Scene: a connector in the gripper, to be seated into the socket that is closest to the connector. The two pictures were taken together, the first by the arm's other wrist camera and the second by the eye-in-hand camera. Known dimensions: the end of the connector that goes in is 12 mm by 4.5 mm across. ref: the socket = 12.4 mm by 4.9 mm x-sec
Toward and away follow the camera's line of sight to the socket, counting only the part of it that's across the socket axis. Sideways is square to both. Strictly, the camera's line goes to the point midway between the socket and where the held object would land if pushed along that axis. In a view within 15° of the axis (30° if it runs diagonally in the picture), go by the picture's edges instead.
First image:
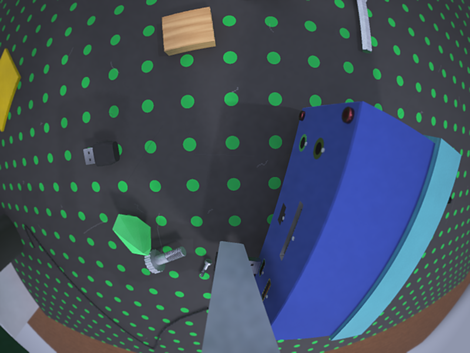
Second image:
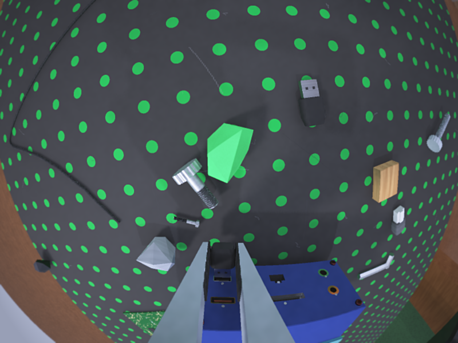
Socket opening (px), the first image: (262, 267)
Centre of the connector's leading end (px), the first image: (259, 266)
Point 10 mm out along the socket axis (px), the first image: (247, 266)
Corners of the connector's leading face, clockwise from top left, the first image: (260, 257), (261, 262), (257, 274), (256, 269)
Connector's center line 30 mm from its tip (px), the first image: (215, 261)
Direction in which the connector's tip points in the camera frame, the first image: [0.99, 0.15, 0.07]
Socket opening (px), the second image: (222, 278)
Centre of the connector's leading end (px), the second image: (222, 275)
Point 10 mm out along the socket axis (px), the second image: (223, 269)
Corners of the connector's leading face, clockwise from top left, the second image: (214, 273), (230, 273), (230, 277), (214, 277)
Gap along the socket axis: 2 mm
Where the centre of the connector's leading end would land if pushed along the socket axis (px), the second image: (222, 277)
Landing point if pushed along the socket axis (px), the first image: (261, 266)

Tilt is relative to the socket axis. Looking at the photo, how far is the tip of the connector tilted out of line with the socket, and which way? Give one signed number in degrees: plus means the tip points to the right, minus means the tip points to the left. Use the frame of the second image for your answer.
2.5°

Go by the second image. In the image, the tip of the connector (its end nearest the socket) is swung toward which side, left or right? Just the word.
right

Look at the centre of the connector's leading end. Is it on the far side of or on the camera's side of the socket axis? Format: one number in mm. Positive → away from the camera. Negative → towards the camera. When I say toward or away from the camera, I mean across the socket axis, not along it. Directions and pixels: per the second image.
+2

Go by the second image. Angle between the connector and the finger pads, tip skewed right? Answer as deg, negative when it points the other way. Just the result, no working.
0.0
